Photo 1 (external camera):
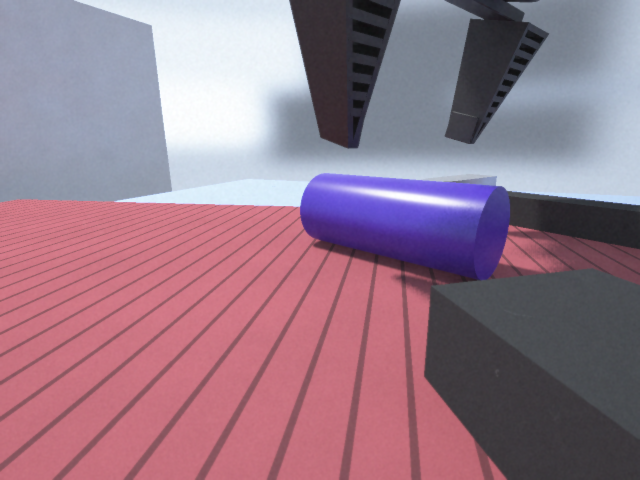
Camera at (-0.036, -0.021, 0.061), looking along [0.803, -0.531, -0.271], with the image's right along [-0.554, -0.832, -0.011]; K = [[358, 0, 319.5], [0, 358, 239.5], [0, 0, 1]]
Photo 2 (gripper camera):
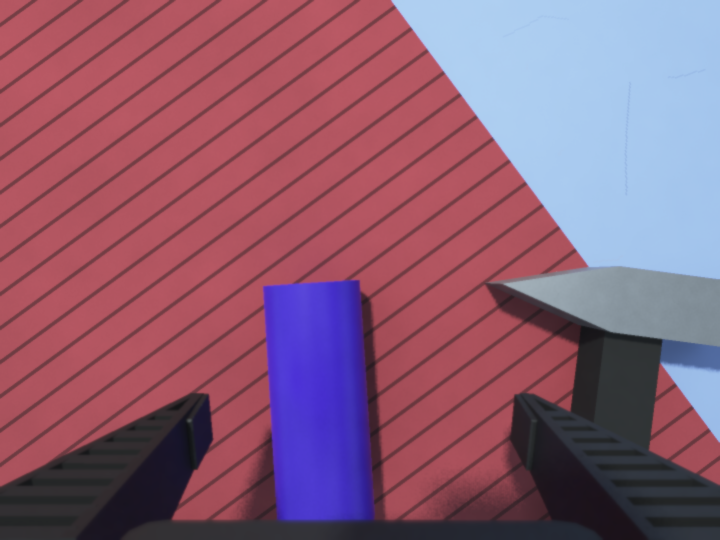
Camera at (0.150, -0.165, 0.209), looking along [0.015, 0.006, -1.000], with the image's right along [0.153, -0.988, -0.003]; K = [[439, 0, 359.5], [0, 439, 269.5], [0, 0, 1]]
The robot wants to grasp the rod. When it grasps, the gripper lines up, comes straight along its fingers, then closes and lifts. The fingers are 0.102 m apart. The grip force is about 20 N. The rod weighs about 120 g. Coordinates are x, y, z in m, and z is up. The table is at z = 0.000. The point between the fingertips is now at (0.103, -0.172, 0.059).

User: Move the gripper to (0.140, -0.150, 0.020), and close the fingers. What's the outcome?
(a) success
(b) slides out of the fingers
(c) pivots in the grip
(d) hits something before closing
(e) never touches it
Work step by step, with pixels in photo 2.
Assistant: Open fingertips: (204, 295) and (441, 295)
Their height above the table: 0.020 m
Way in: clear.
The fingers overlap it by 0.024 m from their tips.
Width at the pads: 0.040 m
Once gripped, the pads press on it head-on.
Weight: about 120 g
Center of mass: (319, 399)
The pads can hold that.
Answer: a
